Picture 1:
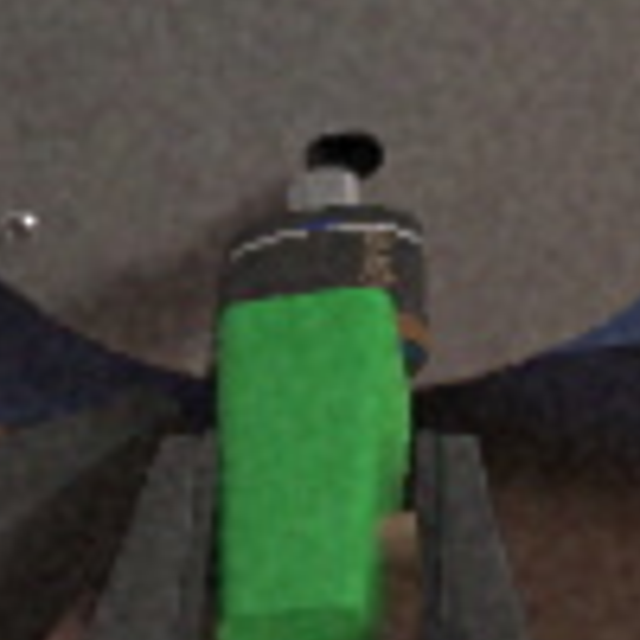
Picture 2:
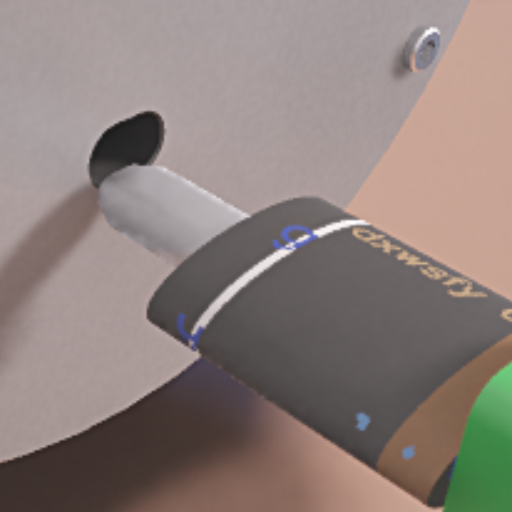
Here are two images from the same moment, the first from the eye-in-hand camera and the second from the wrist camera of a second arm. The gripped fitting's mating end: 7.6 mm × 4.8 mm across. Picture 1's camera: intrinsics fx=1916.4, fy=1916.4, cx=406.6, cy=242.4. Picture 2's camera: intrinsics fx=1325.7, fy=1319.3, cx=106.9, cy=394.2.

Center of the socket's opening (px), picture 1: (343, 157)
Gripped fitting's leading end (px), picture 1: (325, 182)
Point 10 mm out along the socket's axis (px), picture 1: (342, 196)
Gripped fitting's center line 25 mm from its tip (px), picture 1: (320, 288)
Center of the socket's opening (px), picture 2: (127, 150)
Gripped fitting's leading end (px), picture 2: (119, 186)
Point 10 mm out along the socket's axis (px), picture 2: (210, 198)
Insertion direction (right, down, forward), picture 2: [-0.68, -0.50, 0.54]
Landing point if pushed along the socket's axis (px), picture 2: (106, 178)
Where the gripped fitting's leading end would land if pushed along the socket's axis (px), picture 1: (325, 176)

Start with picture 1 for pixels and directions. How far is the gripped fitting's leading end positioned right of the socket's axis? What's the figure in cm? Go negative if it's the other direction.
-0.19

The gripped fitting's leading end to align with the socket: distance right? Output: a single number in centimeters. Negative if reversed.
0.19

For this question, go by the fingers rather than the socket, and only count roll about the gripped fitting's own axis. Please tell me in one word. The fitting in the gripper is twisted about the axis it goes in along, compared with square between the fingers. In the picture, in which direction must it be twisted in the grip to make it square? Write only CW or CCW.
CW

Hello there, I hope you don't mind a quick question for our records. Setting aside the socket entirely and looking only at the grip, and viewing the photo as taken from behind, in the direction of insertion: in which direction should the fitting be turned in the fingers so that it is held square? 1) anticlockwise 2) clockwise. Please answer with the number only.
2

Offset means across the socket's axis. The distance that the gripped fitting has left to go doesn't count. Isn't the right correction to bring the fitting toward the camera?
Yes

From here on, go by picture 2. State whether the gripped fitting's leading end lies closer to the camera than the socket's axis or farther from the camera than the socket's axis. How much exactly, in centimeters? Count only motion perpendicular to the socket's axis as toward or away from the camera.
0.05 cm closer

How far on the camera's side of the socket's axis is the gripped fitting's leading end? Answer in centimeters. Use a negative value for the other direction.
0.05
